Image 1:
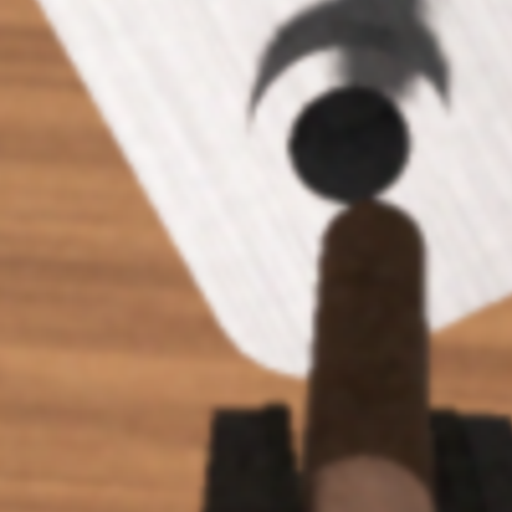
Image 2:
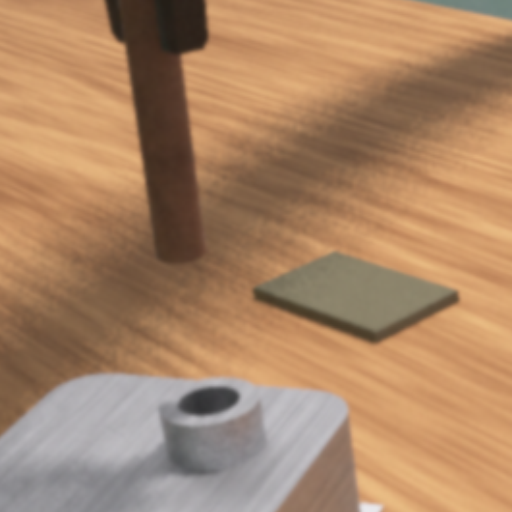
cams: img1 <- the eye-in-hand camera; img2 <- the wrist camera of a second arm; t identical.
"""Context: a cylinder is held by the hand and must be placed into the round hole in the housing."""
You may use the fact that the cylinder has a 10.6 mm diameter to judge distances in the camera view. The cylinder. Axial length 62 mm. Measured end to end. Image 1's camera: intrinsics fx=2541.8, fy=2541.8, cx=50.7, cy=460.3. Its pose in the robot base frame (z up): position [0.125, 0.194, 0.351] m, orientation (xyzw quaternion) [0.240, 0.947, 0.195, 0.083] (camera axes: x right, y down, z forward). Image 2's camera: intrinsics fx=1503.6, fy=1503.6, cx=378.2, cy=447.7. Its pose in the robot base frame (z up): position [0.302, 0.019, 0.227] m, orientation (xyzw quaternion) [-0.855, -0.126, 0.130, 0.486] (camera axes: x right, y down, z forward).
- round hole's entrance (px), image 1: (349, 145)
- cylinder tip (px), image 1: (372, 250)
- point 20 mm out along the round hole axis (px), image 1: (357, 202)
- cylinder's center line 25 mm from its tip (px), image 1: (369, 344)
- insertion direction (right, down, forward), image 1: [0.06, -0.41, 0.91]
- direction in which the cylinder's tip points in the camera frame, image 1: [0.12, -0.41, 0.90]
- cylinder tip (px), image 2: (181, 252)
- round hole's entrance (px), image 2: (208, 400)
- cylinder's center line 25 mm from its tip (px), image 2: (165, 138)
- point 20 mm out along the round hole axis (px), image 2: (194, 318)
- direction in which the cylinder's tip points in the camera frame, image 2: [0.06, 0.84, 0.53]
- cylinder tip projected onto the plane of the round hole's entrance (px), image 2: (207, 399)
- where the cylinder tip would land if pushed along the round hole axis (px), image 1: (356, 146)
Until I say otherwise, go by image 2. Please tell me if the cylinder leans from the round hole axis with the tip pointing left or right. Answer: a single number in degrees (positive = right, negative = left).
-2
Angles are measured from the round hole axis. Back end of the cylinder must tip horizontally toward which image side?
Left
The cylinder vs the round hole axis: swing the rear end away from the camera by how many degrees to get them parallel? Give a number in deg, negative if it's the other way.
3
